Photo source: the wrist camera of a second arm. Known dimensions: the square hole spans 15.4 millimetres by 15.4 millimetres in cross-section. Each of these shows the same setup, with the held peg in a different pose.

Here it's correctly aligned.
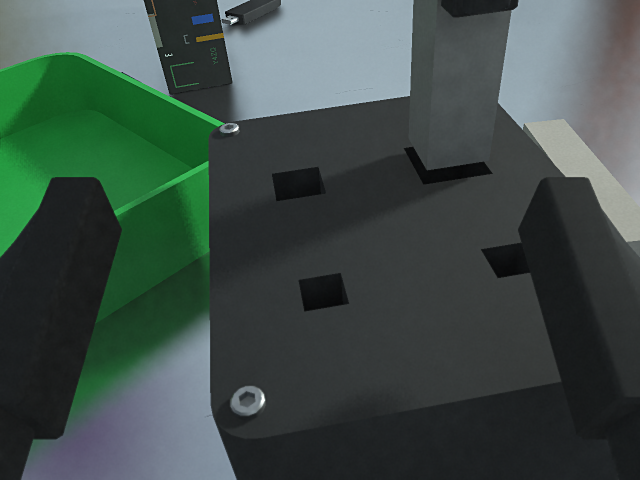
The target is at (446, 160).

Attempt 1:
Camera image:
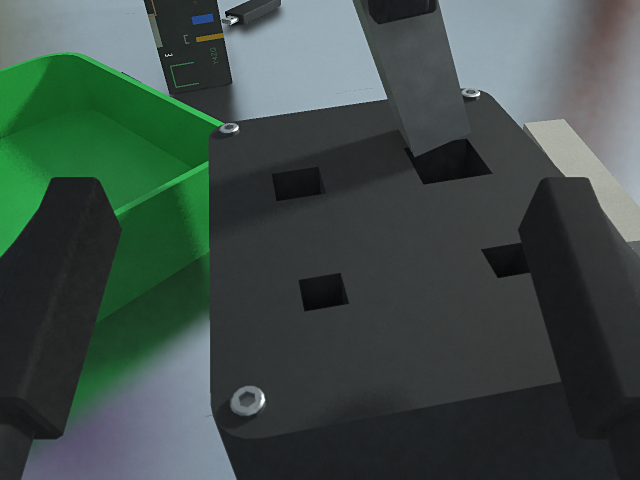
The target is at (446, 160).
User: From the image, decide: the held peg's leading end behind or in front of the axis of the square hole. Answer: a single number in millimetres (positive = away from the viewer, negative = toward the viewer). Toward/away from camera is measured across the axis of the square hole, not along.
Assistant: 9.2

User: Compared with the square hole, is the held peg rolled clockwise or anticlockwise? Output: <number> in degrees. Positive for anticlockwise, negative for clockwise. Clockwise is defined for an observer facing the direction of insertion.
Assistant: 0

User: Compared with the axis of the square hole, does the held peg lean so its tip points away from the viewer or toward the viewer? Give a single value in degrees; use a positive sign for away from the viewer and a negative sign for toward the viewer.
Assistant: 7

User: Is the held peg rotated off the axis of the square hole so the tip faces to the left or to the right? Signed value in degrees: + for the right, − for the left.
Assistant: 17

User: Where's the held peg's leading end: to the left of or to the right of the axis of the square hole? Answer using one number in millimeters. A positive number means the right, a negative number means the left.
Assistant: -3.5

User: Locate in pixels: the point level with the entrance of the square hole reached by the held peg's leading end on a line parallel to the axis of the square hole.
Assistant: (432, 138)

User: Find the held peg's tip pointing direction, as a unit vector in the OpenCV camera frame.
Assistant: [0.38, 0.67, 0.64]

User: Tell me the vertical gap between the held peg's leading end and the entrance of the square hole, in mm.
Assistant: 2.3

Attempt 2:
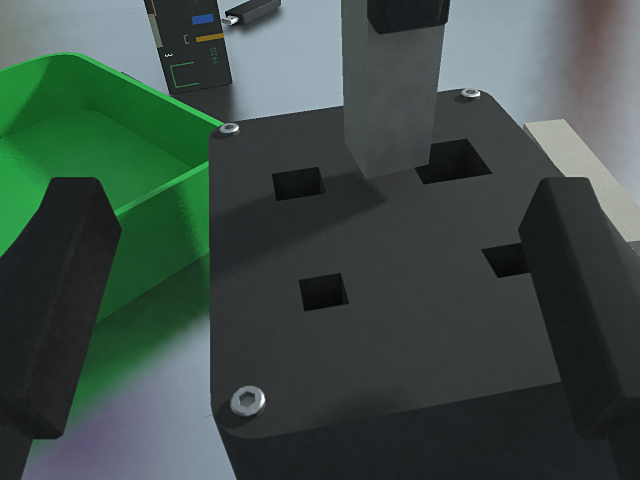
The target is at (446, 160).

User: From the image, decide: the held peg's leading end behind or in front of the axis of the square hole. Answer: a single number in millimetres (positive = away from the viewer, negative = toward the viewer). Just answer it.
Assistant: -6.9

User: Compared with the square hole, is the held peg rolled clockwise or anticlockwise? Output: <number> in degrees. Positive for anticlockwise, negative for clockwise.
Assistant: 7

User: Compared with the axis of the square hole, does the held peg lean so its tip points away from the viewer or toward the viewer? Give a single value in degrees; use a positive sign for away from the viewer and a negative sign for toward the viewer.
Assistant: 6

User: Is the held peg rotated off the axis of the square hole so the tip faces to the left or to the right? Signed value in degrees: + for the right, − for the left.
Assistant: -2

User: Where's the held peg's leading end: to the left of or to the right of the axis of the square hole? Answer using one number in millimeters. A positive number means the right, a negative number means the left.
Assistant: -13.2

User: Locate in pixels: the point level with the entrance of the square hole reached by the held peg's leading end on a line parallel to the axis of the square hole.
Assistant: (385, 176)

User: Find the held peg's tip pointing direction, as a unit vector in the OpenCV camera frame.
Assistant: [0.05, 0.68, 0.73]

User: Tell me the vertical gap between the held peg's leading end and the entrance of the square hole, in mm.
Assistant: 6.1

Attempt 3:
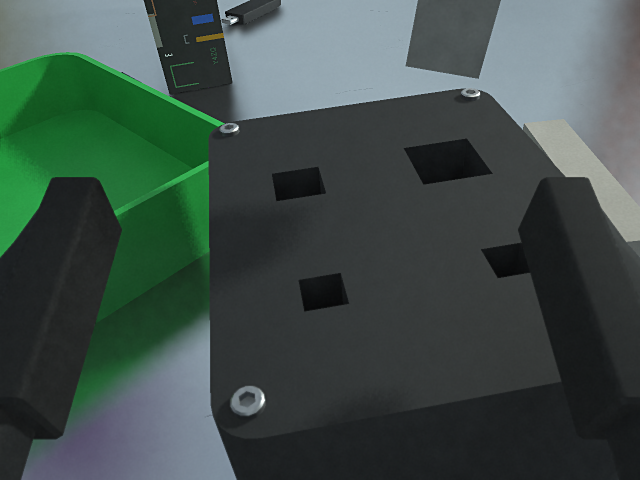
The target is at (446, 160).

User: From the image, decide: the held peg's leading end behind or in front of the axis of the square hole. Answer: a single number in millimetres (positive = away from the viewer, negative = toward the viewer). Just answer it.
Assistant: -1.0

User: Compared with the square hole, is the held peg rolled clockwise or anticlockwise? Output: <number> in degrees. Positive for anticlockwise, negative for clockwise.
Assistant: -23

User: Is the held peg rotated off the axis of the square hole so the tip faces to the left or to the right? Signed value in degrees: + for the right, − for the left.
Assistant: -9

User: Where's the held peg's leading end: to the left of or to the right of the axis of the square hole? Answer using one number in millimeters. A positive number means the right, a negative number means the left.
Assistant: -2.2

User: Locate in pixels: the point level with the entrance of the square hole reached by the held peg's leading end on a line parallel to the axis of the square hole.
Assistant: (436, 162)

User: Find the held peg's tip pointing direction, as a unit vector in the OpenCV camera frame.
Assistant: [-0.08, 0.75, 0.65]

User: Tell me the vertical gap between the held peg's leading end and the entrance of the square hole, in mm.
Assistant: 23.8

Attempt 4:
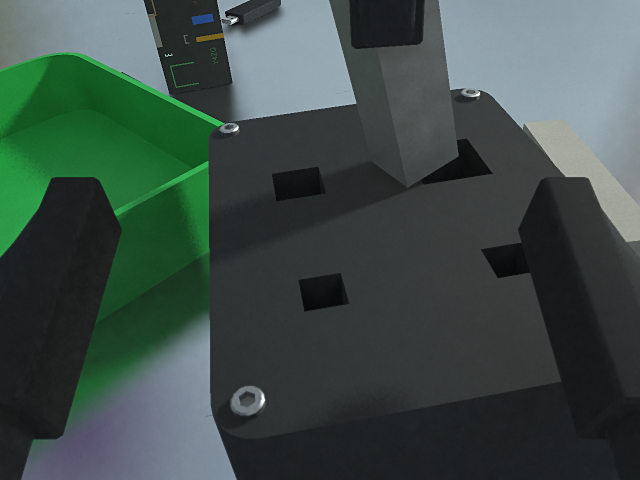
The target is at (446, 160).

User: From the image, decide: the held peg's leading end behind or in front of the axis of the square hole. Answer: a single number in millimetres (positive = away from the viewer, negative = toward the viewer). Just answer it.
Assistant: -2.8

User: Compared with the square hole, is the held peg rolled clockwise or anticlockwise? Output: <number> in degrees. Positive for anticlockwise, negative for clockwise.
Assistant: 20

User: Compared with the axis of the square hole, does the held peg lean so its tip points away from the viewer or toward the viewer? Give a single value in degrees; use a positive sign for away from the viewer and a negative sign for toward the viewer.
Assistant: 5

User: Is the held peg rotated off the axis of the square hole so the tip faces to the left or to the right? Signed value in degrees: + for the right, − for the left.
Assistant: 11

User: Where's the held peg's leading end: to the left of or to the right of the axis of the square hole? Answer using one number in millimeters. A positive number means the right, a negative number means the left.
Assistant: -7.1

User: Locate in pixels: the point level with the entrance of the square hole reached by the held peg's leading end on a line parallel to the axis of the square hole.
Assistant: (413, 166)

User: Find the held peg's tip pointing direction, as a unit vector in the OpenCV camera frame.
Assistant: [0.27, 0.69, 0.67]

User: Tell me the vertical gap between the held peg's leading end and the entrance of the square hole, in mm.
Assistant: 1.9

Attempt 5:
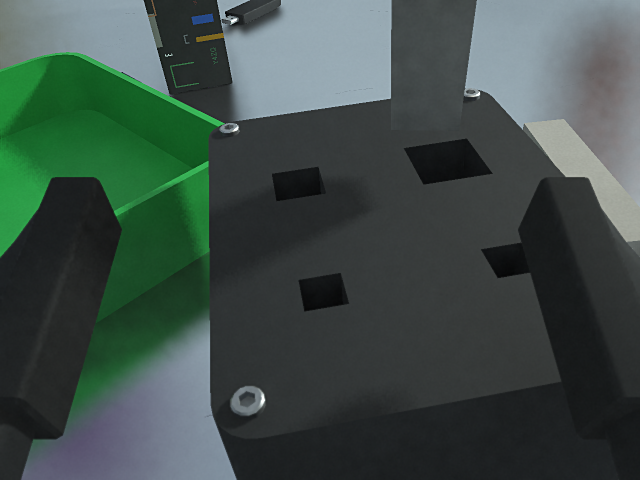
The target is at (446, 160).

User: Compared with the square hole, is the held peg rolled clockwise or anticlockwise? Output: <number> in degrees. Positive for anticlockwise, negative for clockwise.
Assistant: -18

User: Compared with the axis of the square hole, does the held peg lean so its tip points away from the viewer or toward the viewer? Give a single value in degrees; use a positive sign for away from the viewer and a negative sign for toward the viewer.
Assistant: 12

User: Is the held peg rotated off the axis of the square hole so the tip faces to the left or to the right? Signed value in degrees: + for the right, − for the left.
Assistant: -1

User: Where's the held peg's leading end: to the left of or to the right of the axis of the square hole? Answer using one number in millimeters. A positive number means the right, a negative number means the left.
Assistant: -5.3

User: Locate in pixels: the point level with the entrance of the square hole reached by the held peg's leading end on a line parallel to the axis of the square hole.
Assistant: (422, 160)

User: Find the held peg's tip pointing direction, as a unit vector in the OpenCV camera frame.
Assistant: [0.10, 0.60, 0.80]

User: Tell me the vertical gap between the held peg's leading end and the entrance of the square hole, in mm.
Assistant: 12.8

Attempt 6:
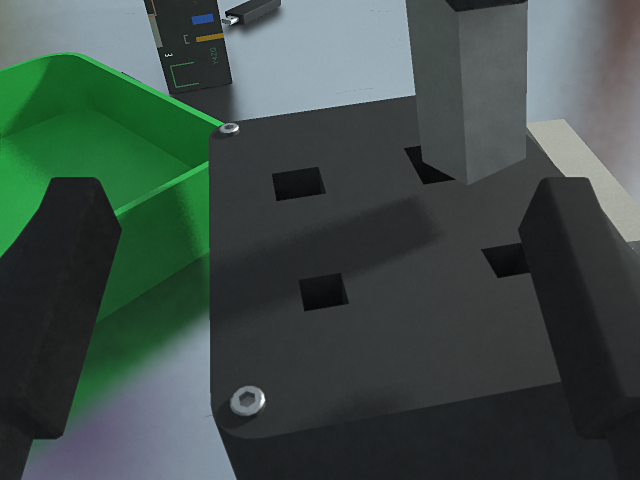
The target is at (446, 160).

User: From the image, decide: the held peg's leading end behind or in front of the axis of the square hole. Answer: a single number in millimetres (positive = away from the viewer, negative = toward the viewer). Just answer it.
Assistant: -13.6

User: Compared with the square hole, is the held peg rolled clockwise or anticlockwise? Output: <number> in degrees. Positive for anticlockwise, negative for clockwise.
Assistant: 19

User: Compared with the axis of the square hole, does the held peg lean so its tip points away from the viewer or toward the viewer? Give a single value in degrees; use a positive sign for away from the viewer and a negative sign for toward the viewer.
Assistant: -4

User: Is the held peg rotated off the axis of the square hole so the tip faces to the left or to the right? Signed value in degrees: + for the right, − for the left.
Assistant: 8

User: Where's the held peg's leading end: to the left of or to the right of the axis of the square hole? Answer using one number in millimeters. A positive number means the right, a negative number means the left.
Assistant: 5.3

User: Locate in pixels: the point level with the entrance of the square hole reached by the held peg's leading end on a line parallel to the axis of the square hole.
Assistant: (467, 198)

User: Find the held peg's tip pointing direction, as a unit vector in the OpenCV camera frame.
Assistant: [0.20, 0.81, 0.55]

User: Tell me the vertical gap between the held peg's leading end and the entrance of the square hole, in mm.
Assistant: 9.2

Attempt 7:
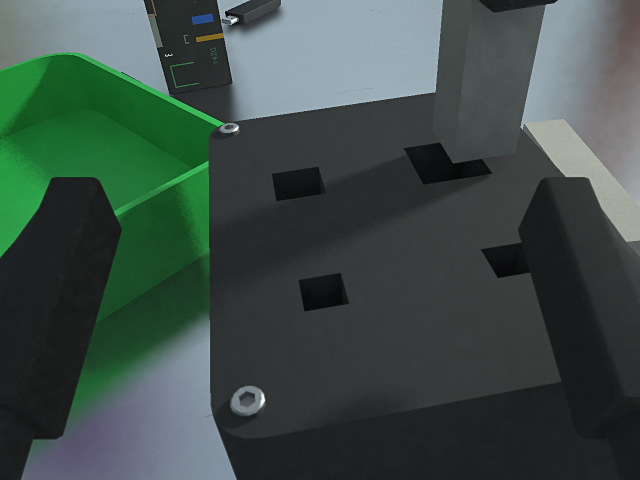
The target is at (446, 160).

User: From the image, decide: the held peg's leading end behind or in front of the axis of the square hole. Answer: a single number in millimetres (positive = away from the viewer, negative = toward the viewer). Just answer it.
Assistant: 2.3

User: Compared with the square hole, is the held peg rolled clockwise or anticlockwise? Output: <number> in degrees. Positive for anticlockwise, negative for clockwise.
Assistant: 0

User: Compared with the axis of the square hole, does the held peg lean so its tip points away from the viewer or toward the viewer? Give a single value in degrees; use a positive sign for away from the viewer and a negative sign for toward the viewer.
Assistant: 2

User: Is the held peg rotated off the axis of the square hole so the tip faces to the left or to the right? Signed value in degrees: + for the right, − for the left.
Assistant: -1

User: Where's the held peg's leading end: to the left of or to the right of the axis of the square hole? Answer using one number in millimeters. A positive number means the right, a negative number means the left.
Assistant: 5.1

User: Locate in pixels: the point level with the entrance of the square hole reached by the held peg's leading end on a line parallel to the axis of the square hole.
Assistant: (470, 156)

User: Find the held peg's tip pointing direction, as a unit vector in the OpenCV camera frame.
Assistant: [0.07, 0.73, 0.68]

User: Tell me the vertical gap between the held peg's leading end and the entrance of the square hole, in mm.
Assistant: 3.9
